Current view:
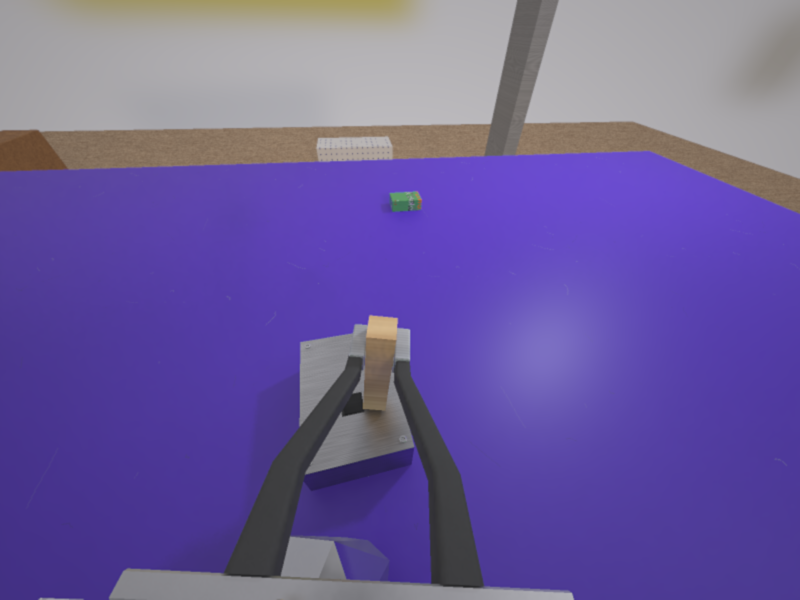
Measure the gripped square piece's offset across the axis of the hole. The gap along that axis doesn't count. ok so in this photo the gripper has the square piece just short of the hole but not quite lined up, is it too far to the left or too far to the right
too far to the right

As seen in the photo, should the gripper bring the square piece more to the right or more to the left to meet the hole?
It should bring it more to the left.

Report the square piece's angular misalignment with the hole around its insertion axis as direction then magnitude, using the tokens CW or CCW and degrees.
CW 15

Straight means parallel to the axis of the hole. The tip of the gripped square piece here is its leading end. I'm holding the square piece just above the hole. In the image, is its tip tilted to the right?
No
